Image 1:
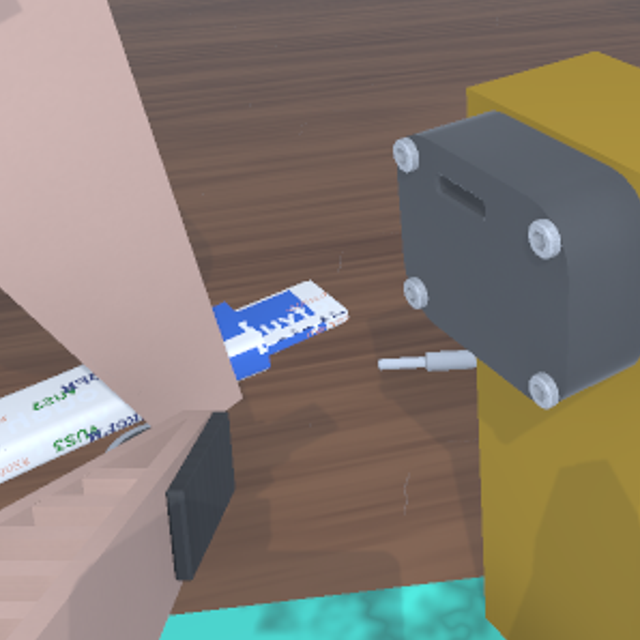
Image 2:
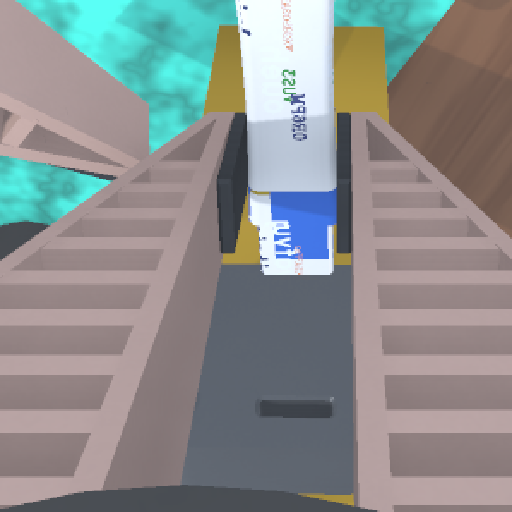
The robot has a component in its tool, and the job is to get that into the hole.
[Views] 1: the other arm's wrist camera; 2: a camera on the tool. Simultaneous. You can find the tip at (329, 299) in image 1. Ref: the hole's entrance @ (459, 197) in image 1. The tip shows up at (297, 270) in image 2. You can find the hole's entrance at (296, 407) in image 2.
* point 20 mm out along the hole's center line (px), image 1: (367, 229)
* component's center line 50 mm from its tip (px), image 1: (50, 418)
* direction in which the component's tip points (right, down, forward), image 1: [0.79, -0.36, 0.50]
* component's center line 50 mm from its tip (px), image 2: (288, 67)
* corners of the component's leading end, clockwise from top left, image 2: (263, 265), (332, 265), (331, 274), (263, 274)
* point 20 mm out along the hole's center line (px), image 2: (294, 350)
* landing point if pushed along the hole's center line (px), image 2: (299, 355)
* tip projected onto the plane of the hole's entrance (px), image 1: (461, 249)

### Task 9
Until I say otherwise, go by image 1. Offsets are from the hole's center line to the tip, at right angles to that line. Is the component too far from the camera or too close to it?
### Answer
Too far from the camera, by 6.3 mm.

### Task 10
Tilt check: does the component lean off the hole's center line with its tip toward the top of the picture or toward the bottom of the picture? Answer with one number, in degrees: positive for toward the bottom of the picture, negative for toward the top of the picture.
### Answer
-2
